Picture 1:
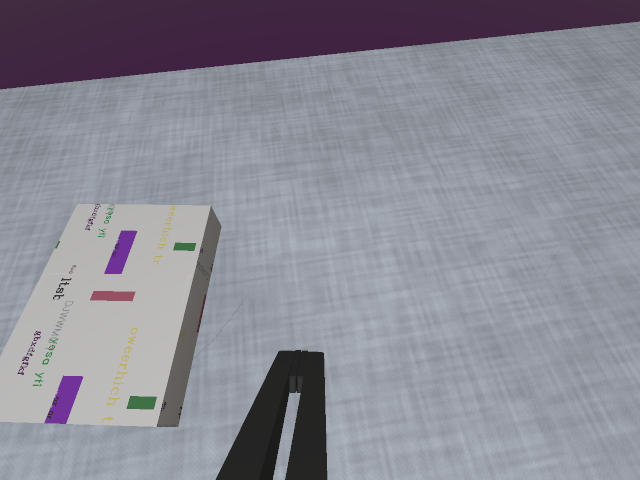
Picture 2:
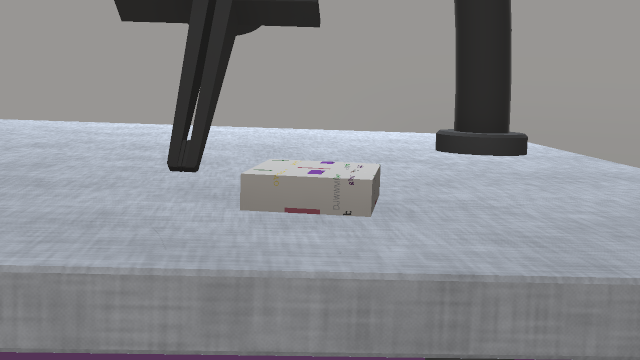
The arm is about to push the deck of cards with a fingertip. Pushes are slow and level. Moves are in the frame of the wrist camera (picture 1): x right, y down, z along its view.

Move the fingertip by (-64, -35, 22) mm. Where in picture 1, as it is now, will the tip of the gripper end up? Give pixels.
(163, 261)

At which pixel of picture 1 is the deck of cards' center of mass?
(122, 302)

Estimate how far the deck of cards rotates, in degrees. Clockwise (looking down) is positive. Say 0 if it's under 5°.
-18

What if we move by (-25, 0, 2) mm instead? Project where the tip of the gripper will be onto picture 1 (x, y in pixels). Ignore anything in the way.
(236, 355)
